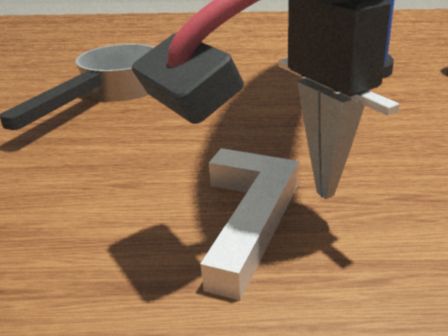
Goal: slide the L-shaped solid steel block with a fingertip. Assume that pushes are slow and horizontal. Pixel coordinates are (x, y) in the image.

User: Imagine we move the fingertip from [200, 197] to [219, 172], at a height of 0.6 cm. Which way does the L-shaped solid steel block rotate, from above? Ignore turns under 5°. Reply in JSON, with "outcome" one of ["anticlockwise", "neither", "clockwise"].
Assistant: {"outcome": "clockwise"}
